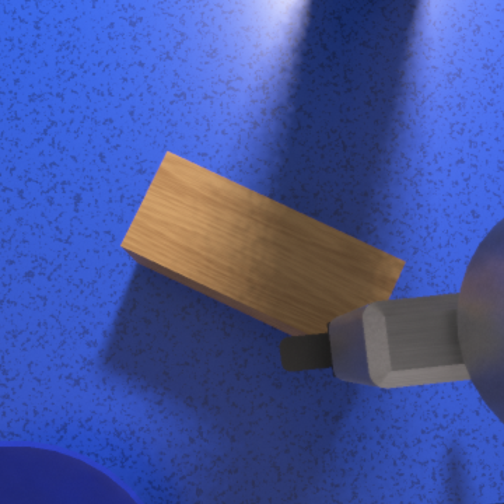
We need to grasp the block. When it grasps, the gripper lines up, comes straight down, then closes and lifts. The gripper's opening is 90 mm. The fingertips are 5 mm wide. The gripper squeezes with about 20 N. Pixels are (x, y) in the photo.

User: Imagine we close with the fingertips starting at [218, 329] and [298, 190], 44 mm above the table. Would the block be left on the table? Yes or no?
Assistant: No
